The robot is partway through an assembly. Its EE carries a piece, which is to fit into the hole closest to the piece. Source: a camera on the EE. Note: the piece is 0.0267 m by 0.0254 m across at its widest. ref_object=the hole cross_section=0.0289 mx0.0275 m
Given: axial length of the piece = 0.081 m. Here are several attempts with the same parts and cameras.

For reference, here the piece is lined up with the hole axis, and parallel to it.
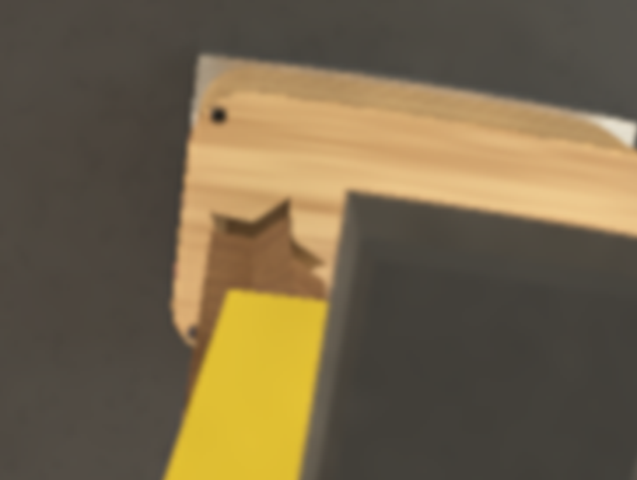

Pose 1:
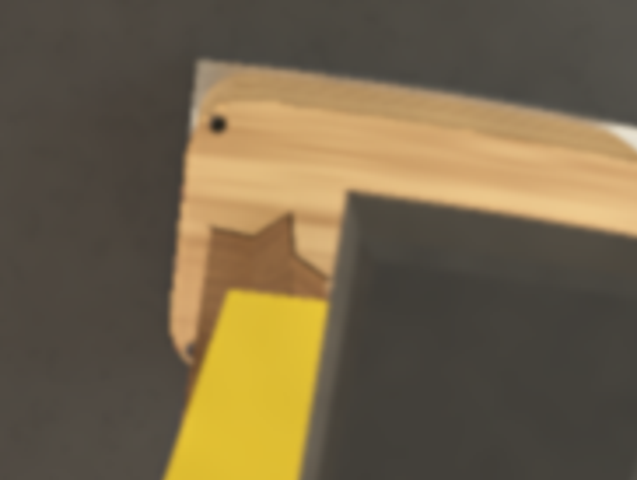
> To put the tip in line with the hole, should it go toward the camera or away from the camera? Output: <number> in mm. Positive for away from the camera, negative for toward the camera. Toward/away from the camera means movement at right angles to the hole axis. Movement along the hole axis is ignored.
-0.2
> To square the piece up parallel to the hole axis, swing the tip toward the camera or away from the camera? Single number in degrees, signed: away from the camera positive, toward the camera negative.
0
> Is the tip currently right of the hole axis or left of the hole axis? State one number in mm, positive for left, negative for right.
0.3
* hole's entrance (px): x=261, y=271
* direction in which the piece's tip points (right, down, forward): [0.00, -0.49, 0.87]
